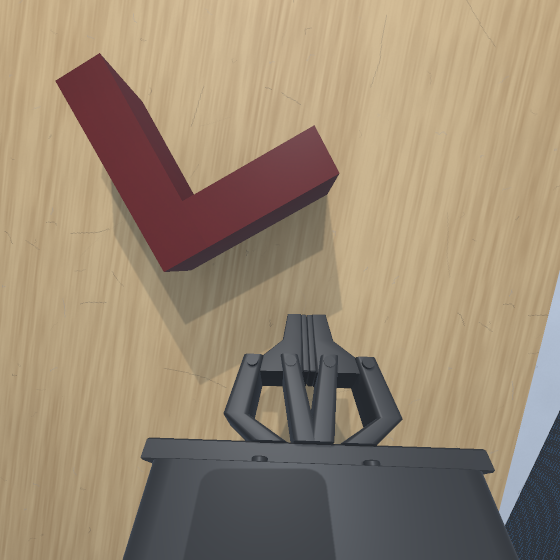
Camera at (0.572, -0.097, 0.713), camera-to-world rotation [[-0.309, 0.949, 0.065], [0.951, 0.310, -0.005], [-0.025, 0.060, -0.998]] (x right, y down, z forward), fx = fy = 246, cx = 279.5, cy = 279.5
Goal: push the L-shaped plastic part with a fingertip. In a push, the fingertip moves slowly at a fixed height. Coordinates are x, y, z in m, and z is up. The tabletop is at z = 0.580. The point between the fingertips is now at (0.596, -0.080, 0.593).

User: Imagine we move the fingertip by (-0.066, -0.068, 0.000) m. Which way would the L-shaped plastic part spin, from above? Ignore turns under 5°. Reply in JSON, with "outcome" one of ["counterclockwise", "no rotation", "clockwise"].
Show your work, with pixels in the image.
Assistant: The push goes from (305, 323) to (213, 150).
In the image, it goes mostly up.
The center of mass is at (197, 185).
The push's line passes right of the center of mass.
Pushing up, right of the center of mass, turns it counterclockwise.
Answer: {"outcome": "counterclockwise"}
